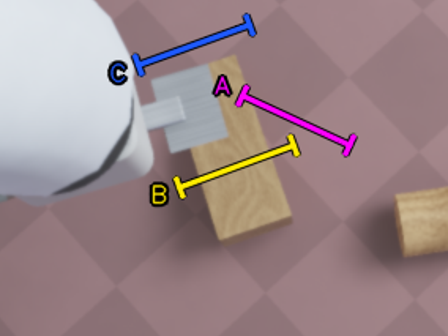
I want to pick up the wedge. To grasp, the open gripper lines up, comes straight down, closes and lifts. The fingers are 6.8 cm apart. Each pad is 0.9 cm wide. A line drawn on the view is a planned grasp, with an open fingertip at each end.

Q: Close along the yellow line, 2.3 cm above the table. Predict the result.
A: It's held firmly, and lifts cleanly.
